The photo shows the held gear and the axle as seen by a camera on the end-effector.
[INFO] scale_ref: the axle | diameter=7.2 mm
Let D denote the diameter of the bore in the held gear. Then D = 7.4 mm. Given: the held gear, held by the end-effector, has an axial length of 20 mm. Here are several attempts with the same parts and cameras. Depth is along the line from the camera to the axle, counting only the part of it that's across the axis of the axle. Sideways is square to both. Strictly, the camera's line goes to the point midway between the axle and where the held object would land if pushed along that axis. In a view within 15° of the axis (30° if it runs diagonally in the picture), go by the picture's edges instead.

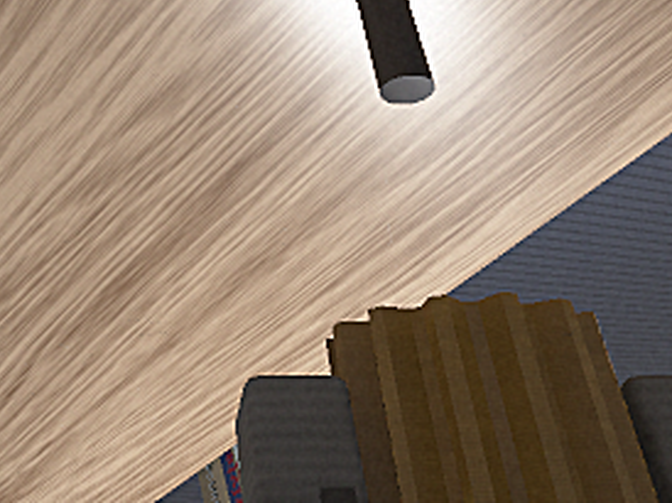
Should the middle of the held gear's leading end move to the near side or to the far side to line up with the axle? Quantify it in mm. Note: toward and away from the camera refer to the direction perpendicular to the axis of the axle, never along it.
0.0 mm

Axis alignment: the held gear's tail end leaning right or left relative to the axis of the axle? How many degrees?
left, 2 degrees
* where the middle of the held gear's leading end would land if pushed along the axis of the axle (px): (393, 93)

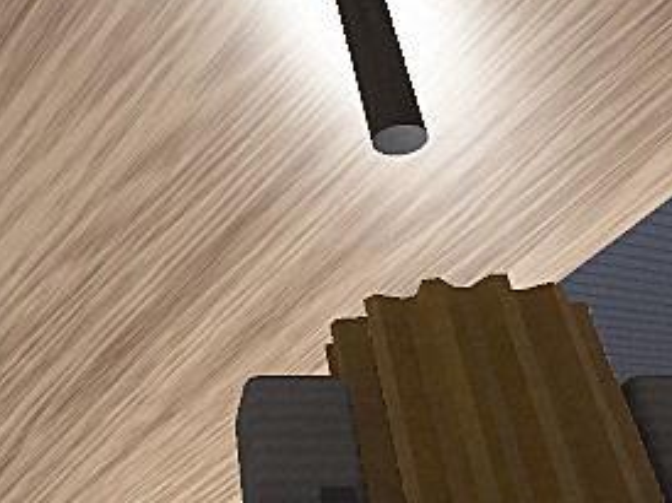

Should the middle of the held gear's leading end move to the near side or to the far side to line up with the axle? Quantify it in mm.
0.0 mm

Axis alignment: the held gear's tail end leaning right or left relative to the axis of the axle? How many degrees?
0 degrees
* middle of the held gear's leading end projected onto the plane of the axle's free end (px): (400, 140)

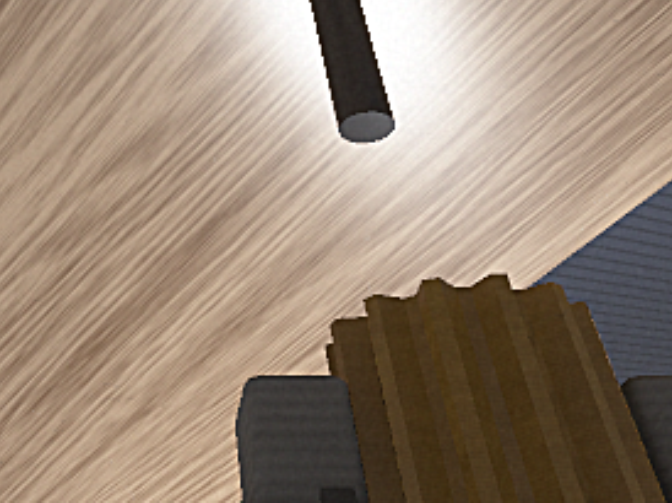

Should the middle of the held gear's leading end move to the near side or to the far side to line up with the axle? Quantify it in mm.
near side, 3.1 mm

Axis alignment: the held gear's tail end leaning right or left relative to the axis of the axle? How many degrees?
0 degrees
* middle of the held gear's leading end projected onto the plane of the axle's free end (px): (398, 135)

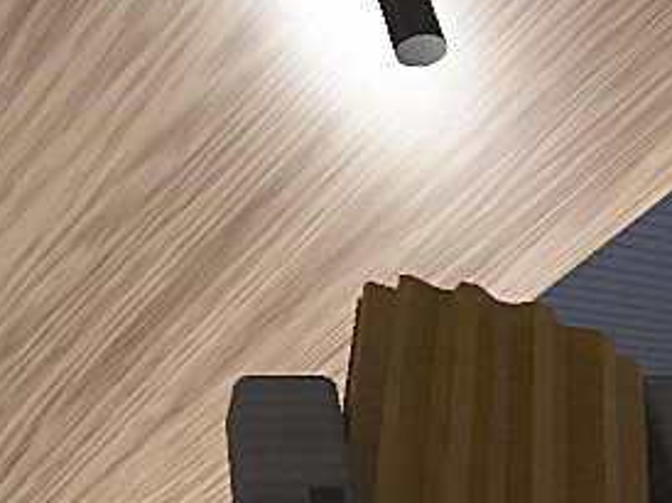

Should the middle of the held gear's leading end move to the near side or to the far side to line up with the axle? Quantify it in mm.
near side, 1.5 mm

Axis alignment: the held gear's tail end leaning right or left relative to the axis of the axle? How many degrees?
left, 22 degrees
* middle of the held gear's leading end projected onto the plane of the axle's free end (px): (404, 62)

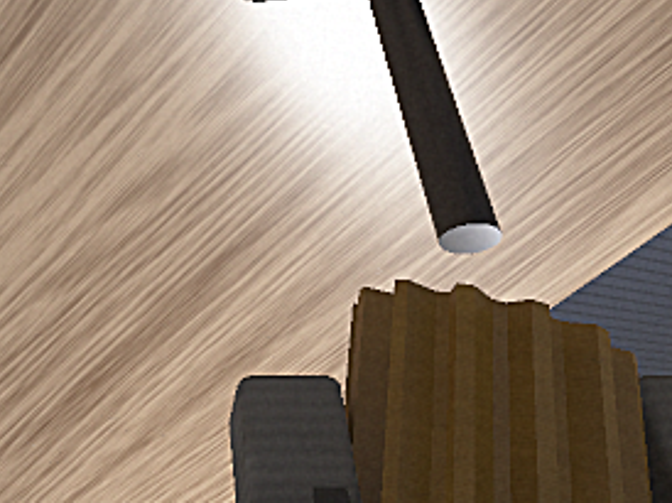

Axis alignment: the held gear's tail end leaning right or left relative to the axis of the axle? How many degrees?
left, 18 degrees
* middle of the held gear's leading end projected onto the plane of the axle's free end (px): (458, 240)

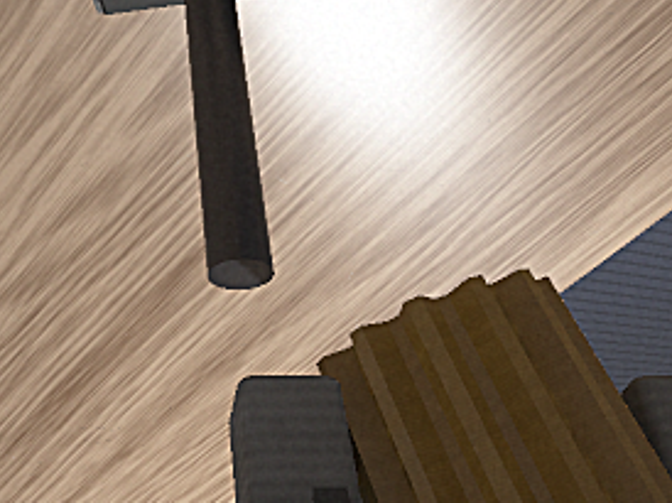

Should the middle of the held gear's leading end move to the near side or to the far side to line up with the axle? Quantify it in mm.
near side, 10.4 mm

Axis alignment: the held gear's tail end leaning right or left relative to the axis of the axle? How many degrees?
right, 14 degrees
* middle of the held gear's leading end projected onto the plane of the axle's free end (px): (422, 298)

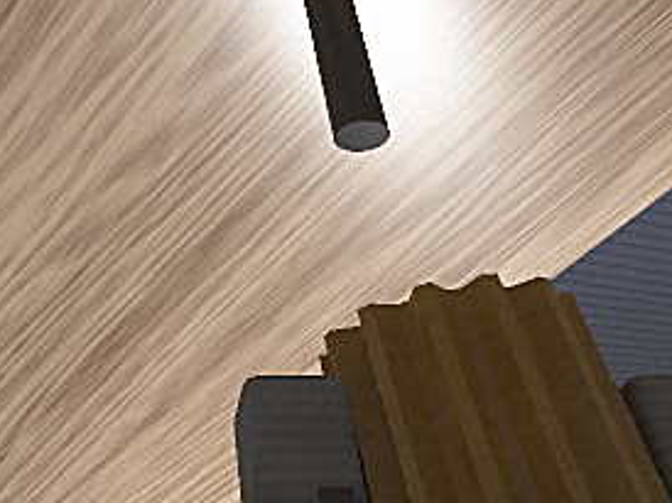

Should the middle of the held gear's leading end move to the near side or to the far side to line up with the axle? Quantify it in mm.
near side, 1.7 mm

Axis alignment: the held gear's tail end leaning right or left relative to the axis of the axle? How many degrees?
right, 4 degrees
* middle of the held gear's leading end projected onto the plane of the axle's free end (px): (392, 138)

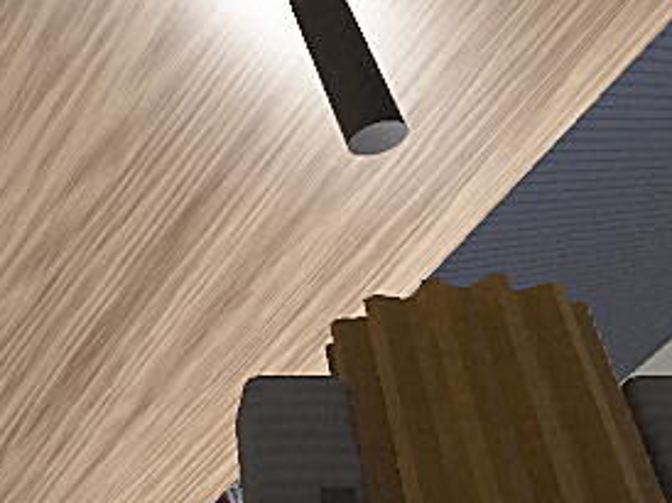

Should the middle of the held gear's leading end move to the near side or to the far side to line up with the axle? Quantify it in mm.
near side, 12.4 mm

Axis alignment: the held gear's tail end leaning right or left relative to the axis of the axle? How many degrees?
left, 9 degrees
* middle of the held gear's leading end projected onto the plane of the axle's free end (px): (390, 185)
